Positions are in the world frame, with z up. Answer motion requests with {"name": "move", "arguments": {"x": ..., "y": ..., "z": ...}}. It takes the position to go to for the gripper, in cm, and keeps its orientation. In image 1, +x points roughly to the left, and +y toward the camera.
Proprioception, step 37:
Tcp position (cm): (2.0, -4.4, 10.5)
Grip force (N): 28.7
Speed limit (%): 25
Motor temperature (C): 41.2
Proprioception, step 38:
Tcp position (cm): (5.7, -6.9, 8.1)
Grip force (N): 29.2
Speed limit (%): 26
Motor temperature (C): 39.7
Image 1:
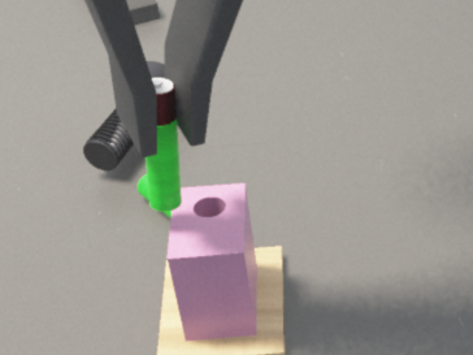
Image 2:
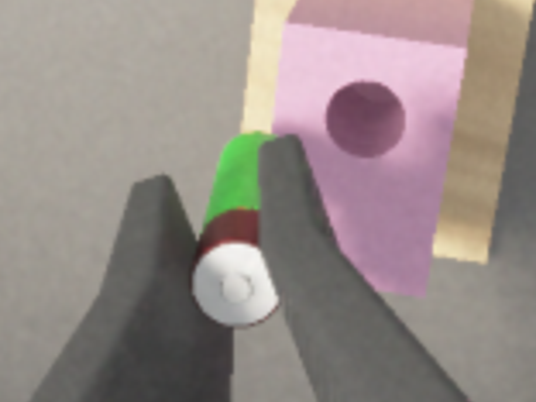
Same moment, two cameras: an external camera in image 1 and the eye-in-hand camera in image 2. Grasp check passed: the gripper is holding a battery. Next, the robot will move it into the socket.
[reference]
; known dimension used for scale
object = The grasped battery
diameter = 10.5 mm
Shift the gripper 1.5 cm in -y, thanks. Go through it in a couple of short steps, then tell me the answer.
Now at (5.7, -6.9, 8.1)
Move by (0.0, -1.5, 0.0)
x: 5.7 + 0.0 = 5.7
y: -6.9 - 1.5 = -8.4
z: 8.1 + 0.0 = 8.1
Answer: {"name": "move", "arguments": {"x": 5.7, "y": -8.4, "z": 8.1}}

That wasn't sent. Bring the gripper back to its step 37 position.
{"name": "move", "arguments": {"x": 2.0, "y": -4.4, "z": 10.5}}

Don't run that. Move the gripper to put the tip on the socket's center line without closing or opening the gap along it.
{"name": "move", "arguments": {"x": 4.4, "y": -7.5, "z": 8.1}}
